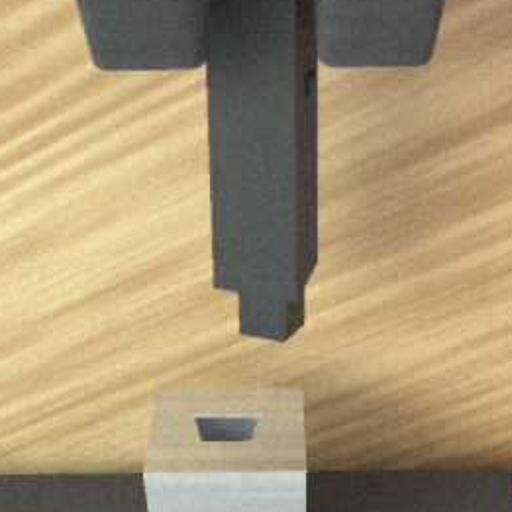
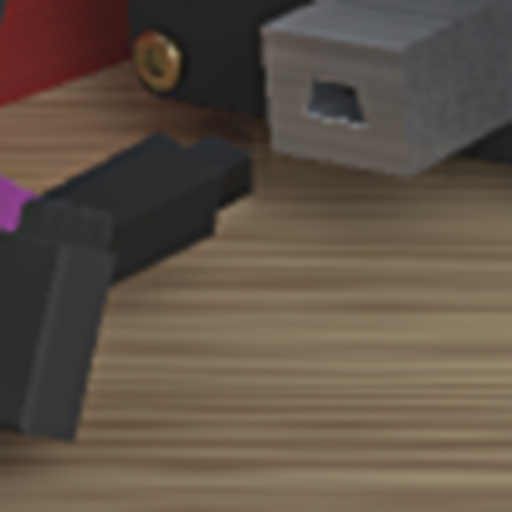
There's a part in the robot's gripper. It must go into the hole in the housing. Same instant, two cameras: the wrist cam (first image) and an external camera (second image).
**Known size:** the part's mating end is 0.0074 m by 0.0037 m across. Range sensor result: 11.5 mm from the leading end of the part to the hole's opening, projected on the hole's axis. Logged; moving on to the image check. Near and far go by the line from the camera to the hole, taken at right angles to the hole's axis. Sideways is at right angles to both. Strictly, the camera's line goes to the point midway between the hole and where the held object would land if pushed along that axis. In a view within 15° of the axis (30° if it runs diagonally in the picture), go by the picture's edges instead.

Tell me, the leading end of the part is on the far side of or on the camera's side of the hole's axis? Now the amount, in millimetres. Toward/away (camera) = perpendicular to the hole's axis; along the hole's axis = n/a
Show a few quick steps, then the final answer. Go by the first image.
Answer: The first image: tip at (267, 329), hole at (227, 427)
The second image: tip at (230, 160), hole at (334, 101)
Let g be the gap along the axis, d the offset away from the first image's camera, and s the offset to the right in the first image
s ≈ 4.9 mm
In the first image it looks 10.3 mm out along the axis: 0.73 g + 0.69 d - 0.02 s = 10.3
In the second image it looks 0.5 mm across the axis (down is positive): 0.89 d - 0.46 s = 0.5
Solving: g = 11.3 mm, d = 3.1 mm
Answer: Far side, 3.1 mm
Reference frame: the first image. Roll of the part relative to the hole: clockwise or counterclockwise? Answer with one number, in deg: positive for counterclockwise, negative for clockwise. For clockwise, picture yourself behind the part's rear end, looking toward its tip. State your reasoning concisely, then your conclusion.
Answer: Across its tip, its midline runs from (236, 323) to (298, 335)
Matched to the hole, that would run from (234, 329) to (300, 328)
So it's rolled about 18° clockwise
Answer: -18
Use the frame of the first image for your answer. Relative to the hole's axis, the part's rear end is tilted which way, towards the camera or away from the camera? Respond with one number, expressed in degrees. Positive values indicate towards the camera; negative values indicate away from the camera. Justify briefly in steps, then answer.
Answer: Tip at (267, 329)
30 mm back along its center line: (262, 57)
If it were straight, that would be at (262, 57)
The difference has a component of 0.0 px away from the camera
At about 4.0 px/mm, that's 0.0 / 4.0 = 0.0 mm
Its rear end leans asin(0.0 / 30) = 0° that way
Answer: 0
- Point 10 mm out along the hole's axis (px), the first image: (223, 359)
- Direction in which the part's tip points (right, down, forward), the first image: [0.01, 0.81, 0.59]
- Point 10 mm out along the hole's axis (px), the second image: (274, 132)
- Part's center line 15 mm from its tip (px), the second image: (134, 210)
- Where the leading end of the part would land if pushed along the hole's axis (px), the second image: (300, 124)
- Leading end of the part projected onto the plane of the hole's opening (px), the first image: (268, 408)
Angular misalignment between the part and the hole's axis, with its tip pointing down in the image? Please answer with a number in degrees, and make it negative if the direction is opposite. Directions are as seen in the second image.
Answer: 0
